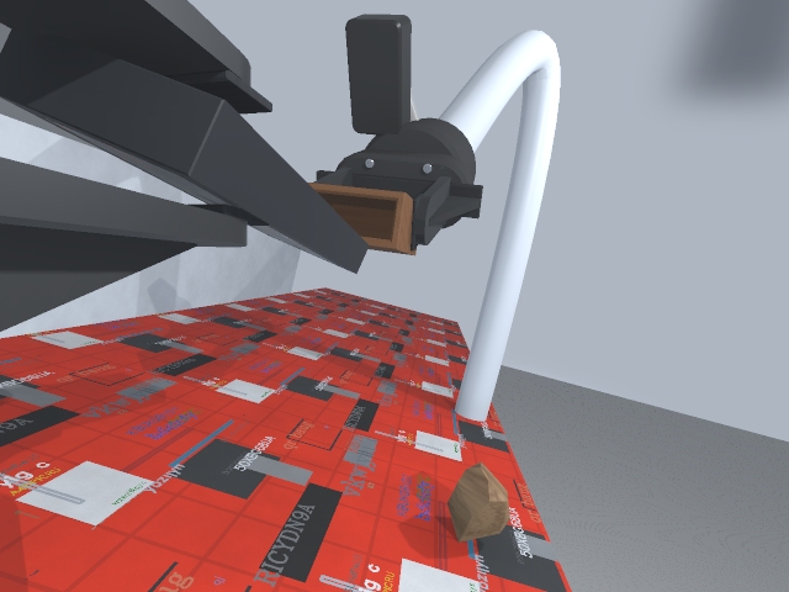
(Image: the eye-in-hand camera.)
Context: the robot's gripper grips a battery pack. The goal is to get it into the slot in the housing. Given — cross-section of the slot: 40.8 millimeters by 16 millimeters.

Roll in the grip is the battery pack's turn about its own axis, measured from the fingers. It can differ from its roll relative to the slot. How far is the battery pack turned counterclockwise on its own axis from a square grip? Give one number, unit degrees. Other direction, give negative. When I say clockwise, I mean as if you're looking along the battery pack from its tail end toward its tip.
-21

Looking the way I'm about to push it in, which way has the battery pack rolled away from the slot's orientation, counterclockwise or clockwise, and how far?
Clockwise, 14°.

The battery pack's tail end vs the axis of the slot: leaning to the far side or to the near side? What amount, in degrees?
Near side, 4 deg

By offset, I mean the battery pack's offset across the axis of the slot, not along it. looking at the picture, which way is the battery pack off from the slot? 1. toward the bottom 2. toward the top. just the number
1

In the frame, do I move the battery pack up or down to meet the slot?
up

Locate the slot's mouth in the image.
[345, 214]

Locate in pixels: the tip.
[318, 240]

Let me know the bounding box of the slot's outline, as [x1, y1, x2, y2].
[298, 190, 395, 239]

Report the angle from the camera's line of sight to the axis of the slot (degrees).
22 deg

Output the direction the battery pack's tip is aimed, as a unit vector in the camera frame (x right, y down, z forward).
[0.14, 0.08, 0.99]

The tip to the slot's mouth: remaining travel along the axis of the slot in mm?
24 mm

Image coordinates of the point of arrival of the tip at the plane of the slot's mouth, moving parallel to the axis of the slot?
[342, 246]

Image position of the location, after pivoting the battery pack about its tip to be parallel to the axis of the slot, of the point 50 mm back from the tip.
[236, 221]

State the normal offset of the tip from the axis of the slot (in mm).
13 mm
